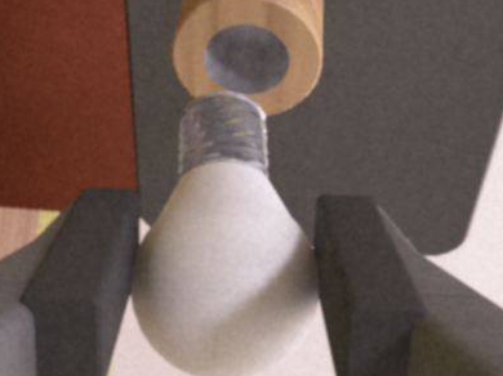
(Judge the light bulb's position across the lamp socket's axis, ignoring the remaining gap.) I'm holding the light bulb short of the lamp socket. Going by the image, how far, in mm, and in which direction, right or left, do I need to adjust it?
2.7 mm, right

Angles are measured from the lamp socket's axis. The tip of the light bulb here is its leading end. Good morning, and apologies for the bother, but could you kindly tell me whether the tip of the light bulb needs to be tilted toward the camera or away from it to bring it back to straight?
Away

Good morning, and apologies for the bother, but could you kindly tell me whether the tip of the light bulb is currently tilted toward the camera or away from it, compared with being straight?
Toward

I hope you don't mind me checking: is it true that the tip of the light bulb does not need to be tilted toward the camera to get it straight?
Yes

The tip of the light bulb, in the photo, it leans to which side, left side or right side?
left

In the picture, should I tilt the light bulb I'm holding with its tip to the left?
No

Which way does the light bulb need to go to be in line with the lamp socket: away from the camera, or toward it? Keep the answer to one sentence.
It needs to go toward the camera.
